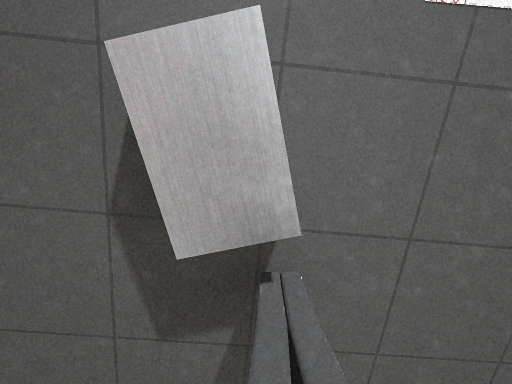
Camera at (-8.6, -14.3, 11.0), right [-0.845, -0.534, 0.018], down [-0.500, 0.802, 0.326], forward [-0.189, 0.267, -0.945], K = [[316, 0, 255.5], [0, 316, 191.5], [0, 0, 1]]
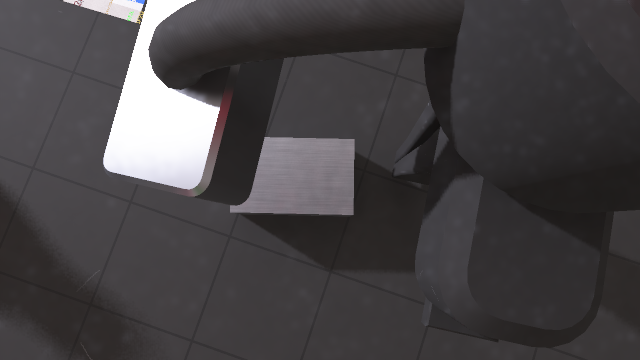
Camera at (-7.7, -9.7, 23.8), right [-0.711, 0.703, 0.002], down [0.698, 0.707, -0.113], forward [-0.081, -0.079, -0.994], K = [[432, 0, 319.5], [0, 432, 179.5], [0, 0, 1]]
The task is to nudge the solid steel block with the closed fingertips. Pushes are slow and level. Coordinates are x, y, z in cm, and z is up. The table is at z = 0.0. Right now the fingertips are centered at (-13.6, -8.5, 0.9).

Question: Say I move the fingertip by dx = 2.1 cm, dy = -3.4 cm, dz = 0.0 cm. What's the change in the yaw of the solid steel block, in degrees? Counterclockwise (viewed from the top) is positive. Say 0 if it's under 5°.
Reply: 13

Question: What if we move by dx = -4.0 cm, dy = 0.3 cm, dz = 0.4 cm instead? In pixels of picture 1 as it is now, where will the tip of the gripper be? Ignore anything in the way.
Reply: (359, 351)

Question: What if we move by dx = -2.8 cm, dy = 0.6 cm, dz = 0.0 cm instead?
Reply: (329, 336)

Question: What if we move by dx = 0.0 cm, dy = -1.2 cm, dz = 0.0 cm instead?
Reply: (298, 271)
